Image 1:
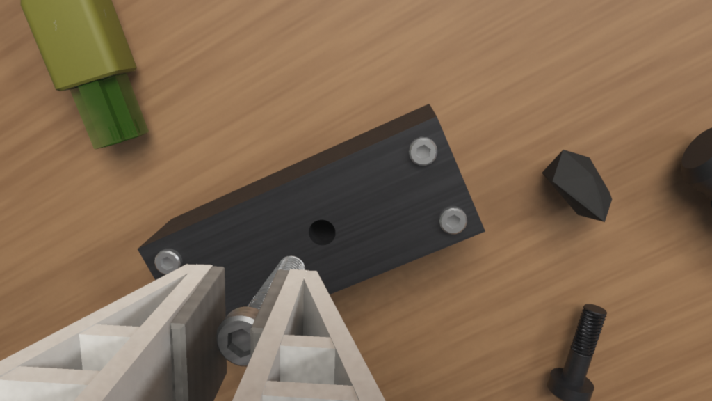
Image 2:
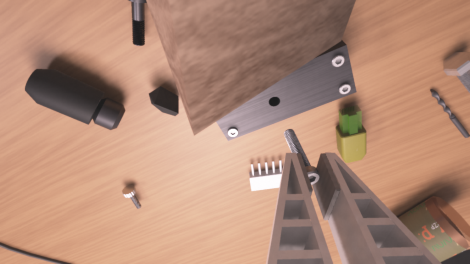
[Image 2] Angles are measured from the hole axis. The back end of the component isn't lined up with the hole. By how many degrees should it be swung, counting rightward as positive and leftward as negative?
-5°
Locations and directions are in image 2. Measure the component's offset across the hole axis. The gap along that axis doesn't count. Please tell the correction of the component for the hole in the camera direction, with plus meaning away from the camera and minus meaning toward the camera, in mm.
-2 mm
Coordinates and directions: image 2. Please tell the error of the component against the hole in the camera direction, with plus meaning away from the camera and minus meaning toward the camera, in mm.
+2 mm
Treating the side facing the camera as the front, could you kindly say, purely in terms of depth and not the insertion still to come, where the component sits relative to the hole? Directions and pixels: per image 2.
Behind it
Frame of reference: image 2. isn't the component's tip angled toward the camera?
yes
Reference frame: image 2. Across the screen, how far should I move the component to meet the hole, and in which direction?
2 mm to the left
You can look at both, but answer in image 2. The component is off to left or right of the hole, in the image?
Right
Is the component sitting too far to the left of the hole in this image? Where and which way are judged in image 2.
No
